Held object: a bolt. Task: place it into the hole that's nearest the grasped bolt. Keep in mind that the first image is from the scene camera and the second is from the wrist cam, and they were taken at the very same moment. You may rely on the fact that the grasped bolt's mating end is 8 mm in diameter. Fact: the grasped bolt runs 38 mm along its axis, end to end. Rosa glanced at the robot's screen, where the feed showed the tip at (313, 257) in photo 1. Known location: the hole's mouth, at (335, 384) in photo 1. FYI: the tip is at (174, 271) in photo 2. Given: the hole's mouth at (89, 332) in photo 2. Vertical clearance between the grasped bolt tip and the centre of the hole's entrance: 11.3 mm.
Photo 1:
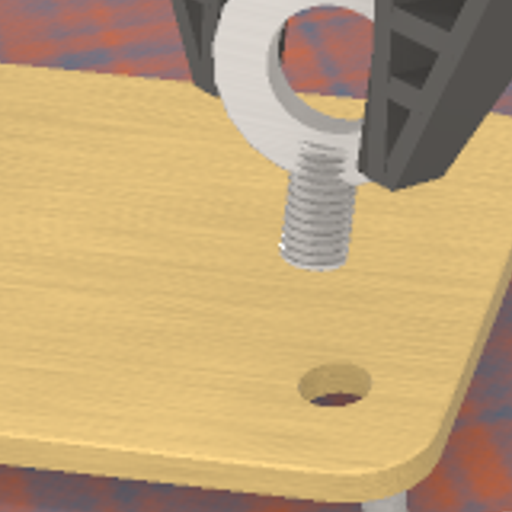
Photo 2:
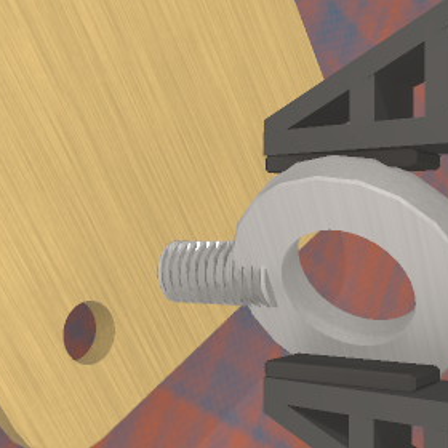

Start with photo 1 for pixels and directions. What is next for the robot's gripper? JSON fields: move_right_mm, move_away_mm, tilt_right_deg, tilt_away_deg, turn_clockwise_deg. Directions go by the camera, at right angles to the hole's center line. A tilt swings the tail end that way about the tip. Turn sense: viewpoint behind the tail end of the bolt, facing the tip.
{"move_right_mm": 1.5, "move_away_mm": -9.6, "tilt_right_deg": -10, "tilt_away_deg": -8, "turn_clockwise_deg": 0}
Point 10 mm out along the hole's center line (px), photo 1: (330, 313)
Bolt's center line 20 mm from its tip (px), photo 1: (334, 97)
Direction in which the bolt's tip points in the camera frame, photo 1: [-0.18, 0.91, 0.37]
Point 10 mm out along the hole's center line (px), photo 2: (137, 339)
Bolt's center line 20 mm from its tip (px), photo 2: (319, 276)
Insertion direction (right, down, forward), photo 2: [-0.65, 0.00, 0.76]
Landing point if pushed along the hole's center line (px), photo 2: (119, 269)
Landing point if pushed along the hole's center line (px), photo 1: (318, 336)
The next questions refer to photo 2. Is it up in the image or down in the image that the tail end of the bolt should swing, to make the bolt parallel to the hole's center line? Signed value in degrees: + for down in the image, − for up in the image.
1
